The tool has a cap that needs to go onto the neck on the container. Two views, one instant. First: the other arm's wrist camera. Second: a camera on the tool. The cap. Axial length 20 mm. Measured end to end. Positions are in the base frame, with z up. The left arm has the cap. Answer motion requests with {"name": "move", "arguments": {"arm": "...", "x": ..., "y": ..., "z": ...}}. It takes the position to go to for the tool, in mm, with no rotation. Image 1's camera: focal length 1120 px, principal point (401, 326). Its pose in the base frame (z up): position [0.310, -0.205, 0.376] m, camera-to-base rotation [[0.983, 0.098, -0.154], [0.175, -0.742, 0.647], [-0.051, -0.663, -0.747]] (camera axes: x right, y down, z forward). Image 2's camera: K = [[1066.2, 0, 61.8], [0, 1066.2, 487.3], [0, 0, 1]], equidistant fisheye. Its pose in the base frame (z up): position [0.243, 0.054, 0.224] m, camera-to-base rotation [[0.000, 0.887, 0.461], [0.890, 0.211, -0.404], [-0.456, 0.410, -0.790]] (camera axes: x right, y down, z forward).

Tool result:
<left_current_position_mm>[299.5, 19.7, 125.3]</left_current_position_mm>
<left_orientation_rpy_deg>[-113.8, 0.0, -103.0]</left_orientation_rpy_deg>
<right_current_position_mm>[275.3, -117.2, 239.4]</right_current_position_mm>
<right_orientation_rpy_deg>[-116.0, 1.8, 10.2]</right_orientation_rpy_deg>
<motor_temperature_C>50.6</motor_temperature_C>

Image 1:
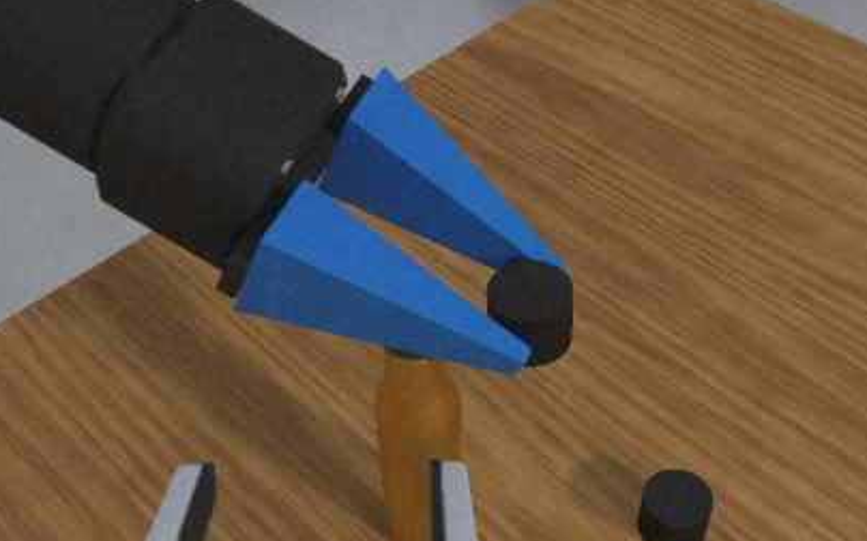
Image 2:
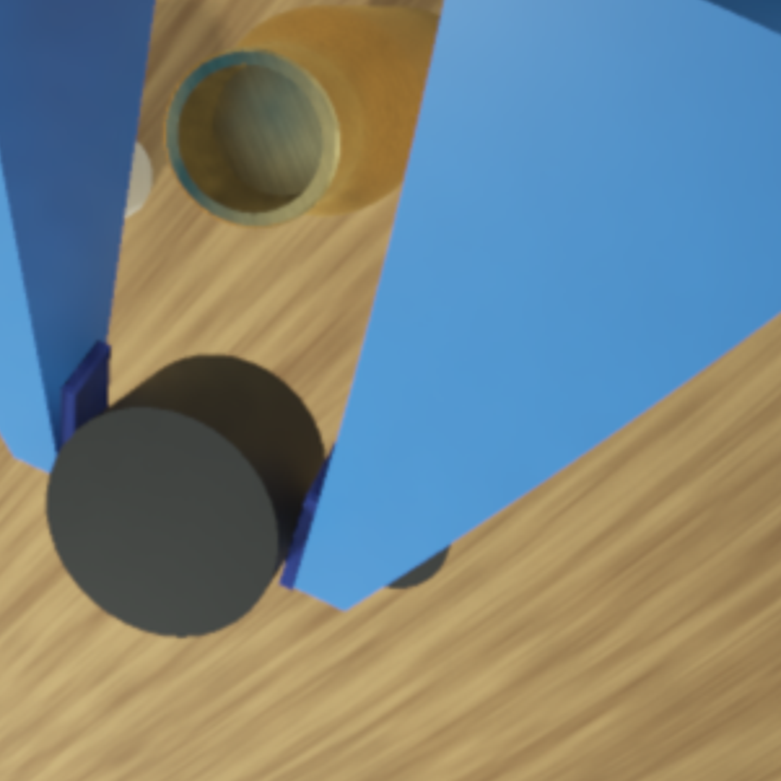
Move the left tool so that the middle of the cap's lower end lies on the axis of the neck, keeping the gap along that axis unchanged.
{"name": "move", "arguments": {"arm": "left", "x": 263.5, "y": 18.8, "z": 125.3}}

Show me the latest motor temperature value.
50.6 C

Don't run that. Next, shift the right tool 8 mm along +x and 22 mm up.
{"name": "move", "arguments": {"arm": "right", "x": 283.3, "y": -117.2, "z": 261.4}}
